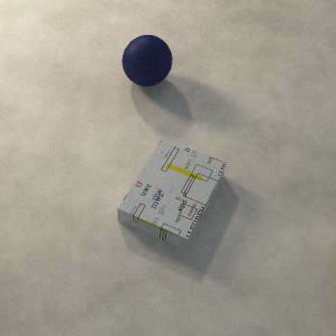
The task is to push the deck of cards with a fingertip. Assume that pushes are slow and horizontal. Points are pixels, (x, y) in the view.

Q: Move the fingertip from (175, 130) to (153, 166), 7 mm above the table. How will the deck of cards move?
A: It slides, and turns counterclockwise by about 20° (seen from above).
